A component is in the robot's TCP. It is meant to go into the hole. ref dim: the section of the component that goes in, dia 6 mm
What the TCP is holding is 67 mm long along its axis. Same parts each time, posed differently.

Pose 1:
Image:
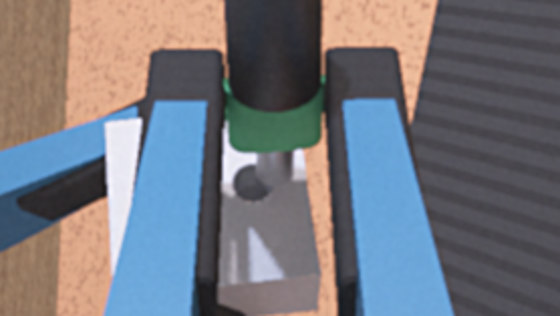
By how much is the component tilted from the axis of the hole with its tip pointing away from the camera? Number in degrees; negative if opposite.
-18.1
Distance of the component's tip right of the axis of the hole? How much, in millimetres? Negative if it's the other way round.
+4
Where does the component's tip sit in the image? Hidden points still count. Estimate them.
(275, 172)
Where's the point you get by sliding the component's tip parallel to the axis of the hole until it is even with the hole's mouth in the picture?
(275, 180)
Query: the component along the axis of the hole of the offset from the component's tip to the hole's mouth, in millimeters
3 mm

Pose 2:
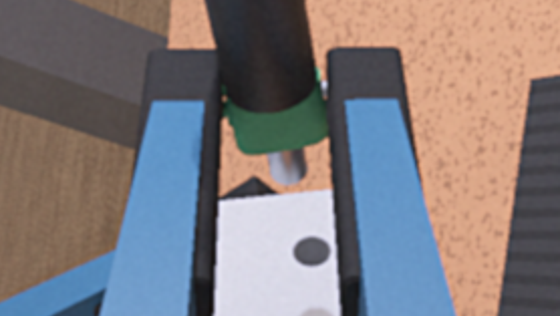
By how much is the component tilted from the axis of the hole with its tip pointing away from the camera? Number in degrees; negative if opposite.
+0.3
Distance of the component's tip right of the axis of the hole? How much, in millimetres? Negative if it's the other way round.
-3
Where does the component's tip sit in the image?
(289, 171)
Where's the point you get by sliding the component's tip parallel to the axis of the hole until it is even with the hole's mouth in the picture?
(297, 262)
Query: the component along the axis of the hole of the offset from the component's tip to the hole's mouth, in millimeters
22 mm

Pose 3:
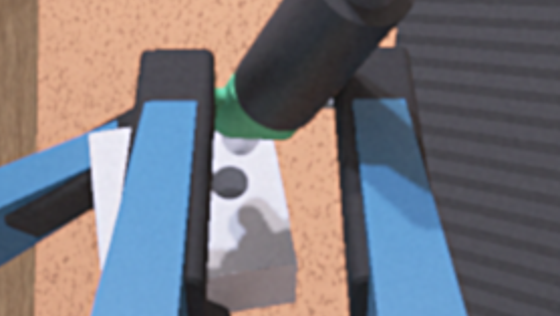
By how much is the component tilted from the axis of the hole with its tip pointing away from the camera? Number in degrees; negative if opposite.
+7.5
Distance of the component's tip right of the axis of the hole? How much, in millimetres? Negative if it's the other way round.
+2
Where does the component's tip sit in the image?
(238, 139)
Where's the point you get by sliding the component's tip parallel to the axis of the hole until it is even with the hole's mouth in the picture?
(239, 176)
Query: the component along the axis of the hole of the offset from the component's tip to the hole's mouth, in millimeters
12 mm

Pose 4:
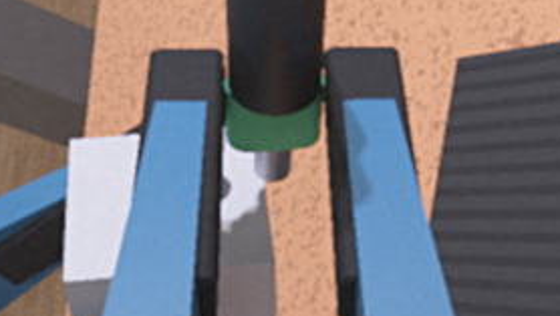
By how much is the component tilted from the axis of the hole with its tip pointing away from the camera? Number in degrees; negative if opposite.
+3.6
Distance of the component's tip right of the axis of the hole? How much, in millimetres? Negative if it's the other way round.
+10
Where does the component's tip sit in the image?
(272, 168)
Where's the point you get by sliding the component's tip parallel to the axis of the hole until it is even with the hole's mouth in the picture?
(272, 185)
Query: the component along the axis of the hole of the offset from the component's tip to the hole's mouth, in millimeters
4 mm

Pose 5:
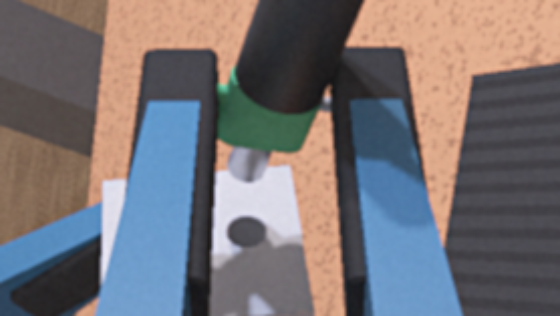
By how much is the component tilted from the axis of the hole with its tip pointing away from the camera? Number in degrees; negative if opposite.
+1.2
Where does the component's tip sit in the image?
(245, 169)
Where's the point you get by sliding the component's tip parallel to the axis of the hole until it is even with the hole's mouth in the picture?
(246, 210)
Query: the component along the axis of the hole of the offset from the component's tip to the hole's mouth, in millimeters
9 mm

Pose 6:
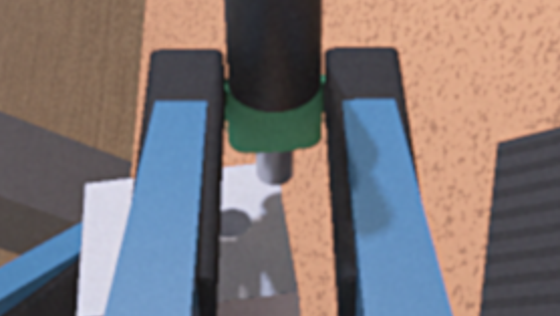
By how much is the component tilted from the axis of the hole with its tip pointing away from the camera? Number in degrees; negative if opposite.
+7.4
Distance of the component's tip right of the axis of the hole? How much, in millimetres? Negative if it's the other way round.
+8
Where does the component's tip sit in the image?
(275, 172)
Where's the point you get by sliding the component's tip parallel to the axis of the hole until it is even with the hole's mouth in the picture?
(277, 192)
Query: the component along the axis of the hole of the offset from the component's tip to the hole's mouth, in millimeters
4 mm

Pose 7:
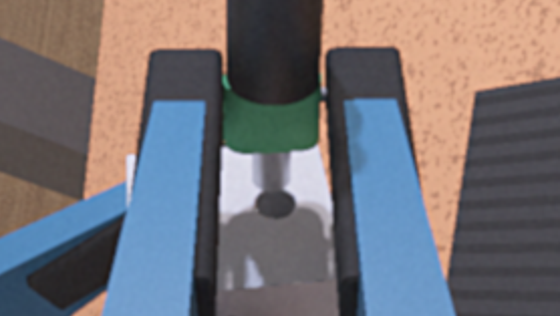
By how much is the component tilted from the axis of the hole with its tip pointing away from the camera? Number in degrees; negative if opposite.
-3.9
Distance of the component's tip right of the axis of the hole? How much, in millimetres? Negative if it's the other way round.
-1
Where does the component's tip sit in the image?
(271, 179)
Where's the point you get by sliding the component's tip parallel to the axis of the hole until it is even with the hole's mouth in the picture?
(271, 194)
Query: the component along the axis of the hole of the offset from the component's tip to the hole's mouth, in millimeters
3 mm

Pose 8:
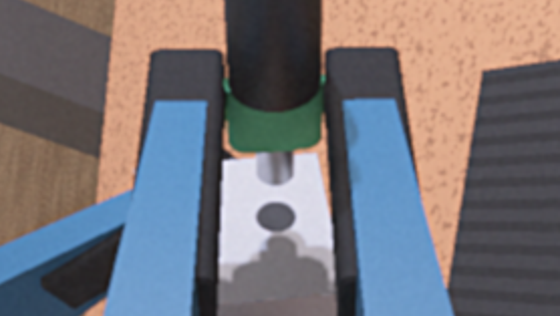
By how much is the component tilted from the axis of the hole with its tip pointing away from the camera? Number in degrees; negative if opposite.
0.0
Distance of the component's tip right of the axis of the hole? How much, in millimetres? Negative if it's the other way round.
0
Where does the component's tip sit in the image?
(275, 172)
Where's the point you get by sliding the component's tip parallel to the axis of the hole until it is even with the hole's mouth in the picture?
(275, 216)
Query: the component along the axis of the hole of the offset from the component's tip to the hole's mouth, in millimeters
10 mm
